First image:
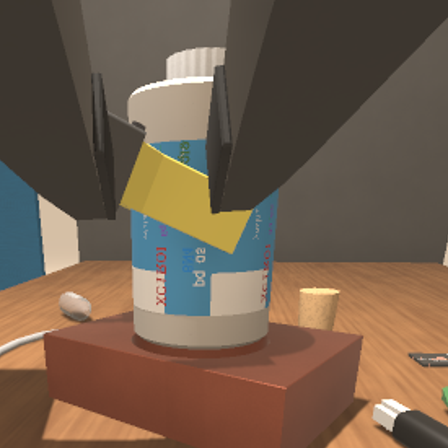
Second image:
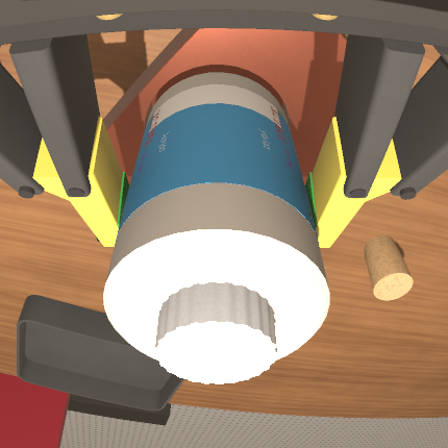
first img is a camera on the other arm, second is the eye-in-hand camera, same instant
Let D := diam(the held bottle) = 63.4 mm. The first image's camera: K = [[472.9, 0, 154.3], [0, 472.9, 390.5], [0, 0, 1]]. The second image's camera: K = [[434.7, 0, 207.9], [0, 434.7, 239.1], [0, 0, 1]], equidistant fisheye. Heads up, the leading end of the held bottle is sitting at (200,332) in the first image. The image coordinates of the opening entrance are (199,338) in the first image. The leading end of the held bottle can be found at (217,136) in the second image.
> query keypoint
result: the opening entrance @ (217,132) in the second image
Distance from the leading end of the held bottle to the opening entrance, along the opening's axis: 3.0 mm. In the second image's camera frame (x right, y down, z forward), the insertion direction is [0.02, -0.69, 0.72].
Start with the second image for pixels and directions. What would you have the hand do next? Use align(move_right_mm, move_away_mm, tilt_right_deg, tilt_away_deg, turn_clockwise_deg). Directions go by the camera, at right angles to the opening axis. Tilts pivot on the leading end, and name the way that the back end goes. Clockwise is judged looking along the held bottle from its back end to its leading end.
align(0.0, -0.2, 0, 0, 0)
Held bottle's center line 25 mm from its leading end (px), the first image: (201,279)
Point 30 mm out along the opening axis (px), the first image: (201,274)
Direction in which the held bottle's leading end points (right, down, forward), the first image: [0.01, 0.93, 0.36]
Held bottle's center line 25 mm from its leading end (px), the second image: (217,167)
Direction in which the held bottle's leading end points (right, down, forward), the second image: [0.02, -0.69, 0.72]
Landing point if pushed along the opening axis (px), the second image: (217,133)
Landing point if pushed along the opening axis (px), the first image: (199,338)
